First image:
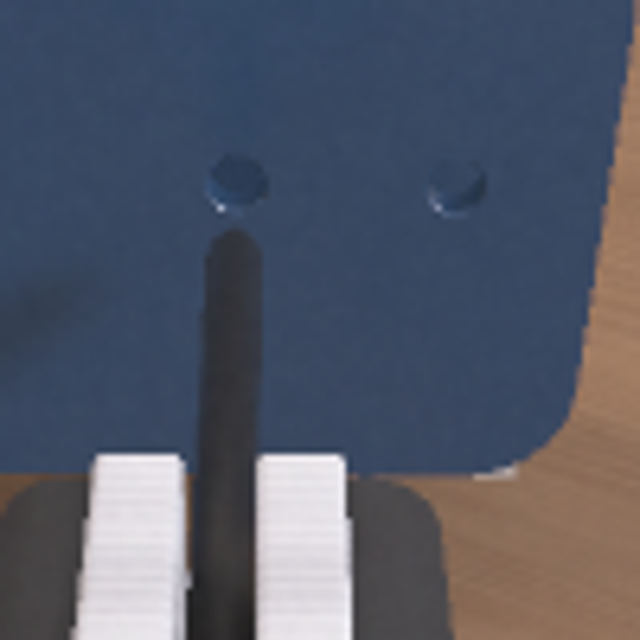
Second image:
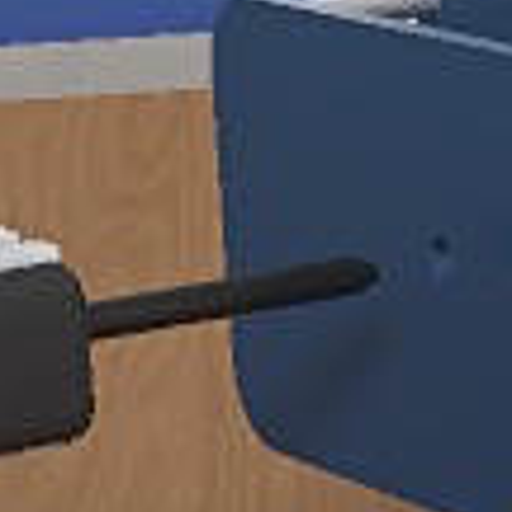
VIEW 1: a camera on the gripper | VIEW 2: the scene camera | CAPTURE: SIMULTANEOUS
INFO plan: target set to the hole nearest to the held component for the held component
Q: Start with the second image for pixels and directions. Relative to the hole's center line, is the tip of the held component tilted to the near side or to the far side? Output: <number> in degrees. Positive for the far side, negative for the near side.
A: 0
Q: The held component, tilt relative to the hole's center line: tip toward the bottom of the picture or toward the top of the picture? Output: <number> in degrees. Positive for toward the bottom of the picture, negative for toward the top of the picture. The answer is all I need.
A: 0
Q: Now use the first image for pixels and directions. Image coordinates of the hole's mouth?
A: [236, 185]
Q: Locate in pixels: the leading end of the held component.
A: [235, 240]
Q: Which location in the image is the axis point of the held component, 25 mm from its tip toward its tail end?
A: [229, 390]
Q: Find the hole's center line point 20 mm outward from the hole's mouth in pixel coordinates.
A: [233, 292]
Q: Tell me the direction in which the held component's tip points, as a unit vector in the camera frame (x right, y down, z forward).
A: [-0.02, -0.70, 0.71]
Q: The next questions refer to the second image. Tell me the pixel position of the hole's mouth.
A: [441, 259]
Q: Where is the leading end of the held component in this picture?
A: [373, 271]
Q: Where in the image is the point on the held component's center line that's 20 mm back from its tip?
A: [242, 294]
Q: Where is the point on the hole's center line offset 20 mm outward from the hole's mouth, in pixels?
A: [312, 282]
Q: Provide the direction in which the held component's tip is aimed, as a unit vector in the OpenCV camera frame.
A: [0.87, -0.17, 0.46]
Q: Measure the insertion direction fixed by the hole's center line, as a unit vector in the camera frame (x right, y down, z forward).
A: [0.87, -0.17, 0.46]
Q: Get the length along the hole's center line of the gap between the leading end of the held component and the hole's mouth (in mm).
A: 10.6 mm
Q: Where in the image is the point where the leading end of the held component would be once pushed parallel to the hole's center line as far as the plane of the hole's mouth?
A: [441, 259]
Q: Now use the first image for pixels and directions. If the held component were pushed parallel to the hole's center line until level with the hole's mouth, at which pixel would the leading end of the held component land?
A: [236, 185]
